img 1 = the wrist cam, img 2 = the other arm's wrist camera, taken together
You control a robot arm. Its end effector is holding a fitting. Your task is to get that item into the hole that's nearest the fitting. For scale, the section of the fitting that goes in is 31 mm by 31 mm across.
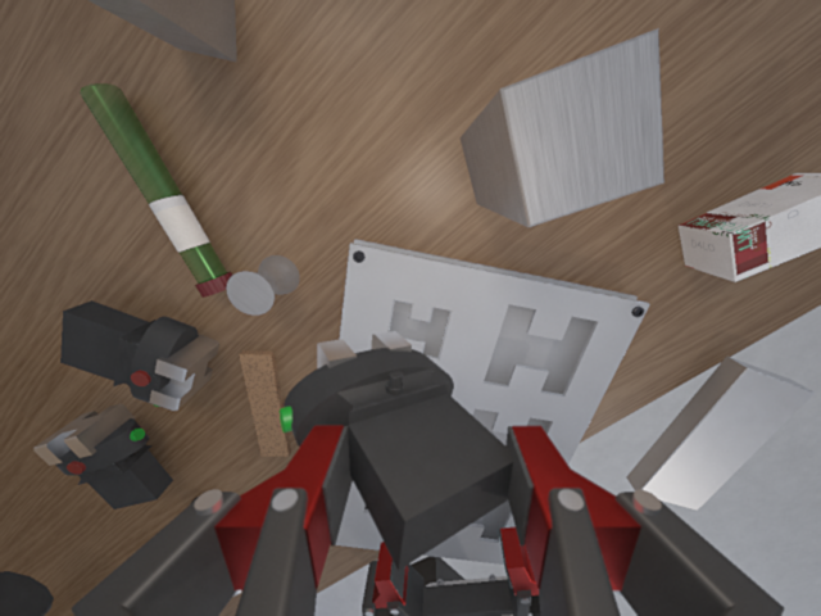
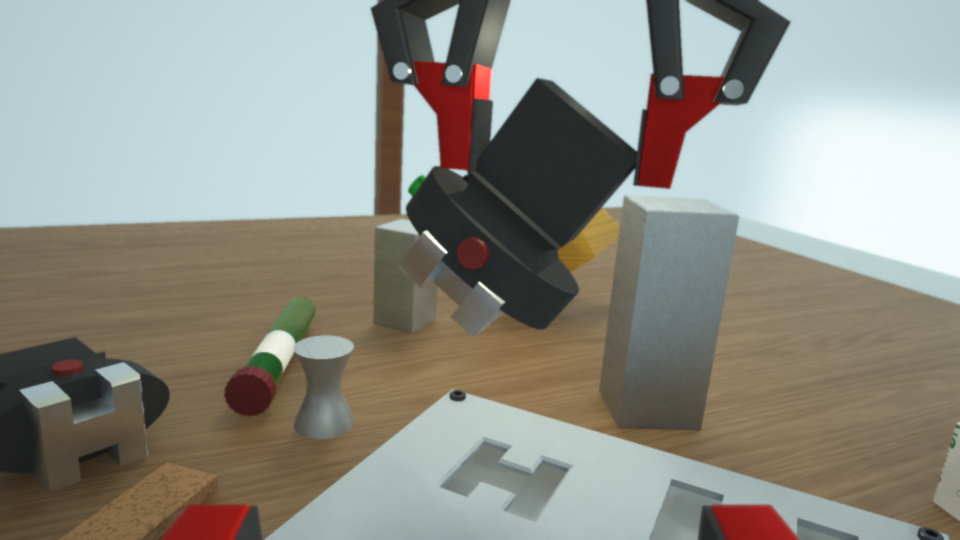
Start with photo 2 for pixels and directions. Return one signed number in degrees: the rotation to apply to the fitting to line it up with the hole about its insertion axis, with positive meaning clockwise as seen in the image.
4.0
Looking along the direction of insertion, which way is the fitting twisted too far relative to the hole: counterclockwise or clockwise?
counterclockwise
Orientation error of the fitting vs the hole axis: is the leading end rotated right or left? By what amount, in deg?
Left, 31.7°
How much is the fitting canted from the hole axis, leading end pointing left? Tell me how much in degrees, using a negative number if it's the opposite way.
31.7
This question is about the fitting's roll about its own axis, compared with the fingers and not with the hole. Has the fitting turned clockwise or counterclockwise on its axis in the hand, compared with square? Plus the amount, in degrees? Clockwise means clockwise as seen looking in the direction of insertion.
Clockwise, 8.5°
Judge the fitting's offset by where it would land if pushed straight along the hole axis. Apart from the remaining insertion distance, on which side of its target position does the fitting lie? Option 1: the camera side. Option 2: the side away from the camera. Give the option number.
2
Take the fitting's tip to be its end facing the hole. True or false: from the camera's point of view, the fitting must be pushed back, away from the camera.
False
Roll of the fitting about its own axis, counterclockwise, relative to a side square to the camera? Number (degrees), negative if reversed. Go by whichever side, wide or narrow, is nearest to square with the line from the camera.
-9.8
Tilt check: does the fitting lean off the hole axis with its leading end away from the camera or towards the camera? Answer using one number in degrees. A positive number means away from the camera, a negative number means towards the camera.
11.1
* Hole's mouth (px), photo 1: [417, 331]
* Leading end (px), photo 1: [355, 370]
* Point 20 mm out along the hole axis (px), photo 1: [416, 349]
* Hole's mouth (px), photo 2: [506, 474]
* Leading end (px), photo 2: [455, 290]
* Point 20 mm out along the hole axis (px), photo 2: [511, 418]
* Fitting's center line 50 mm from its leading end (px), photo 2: [553, 167]
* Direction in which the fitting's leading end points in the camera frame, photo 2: [-0.57, 0.72, 0.40]
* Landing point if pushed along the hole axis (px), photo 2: [447, 444]
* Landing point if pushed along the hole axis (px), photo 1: [375, 315]
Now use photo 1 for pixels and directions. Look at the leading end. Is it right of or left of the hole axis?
Left
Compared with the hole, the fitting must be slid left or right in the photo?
Right
